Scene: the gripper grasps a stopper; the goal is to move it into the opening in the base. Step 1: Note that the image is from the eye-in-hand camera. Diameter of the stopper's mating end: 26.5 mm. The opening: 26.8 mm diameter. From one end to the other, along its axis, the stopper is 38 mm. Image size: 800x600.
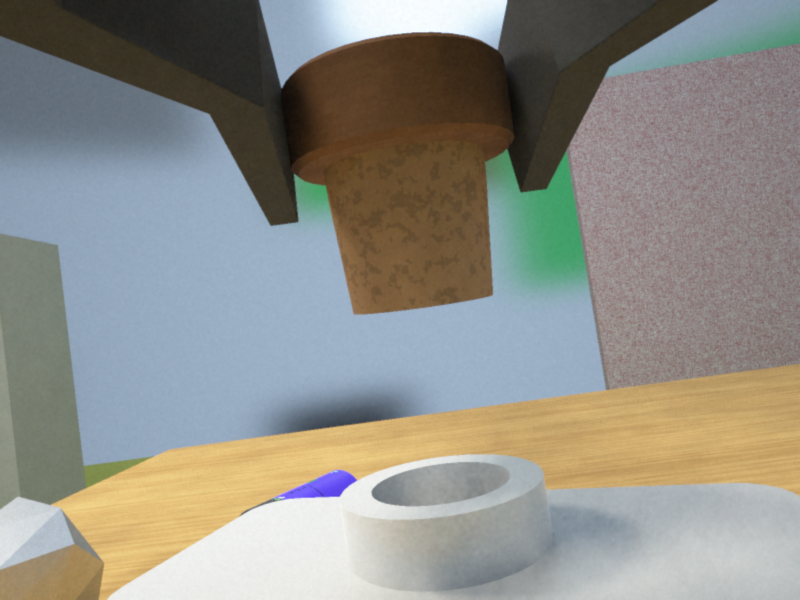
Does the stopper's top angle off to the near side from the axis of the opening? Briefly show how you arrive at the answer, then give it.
If it were straight, the stopper would be seen about 92° from end-on
It's seen about 87° from end-on
Its top leans 92 - 87 = 5° to the near side, so its leading end points to the far side
So: Yes
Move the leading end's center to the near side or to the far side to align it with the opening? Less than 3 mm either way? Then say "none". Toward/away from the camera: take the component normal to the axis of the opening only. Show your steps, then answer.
Leading end at (422, 304), opening at (440, 481)
Gap along the axis ≈ 33.7 mm
Pushed straight in, it lands at (452, 504)
Its miss has a component of 24.0 px to the near side
Scale that way ≈ 1.7 px/mm
Offset = 24.0 / 1.7 = 14.1 mm
So: Far side
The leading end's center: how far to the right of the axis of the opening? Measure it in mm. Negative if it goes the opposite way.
1.6
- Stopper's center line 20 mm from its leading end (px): (406, 186)
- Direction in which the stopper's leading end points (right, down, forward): [0.14, 0.99, 0.04]
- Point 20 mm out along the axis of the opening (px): (424, 378)
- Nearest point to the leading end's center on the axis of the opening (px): (414, 307)
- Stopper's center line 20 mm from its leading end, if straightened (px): (405, 188)
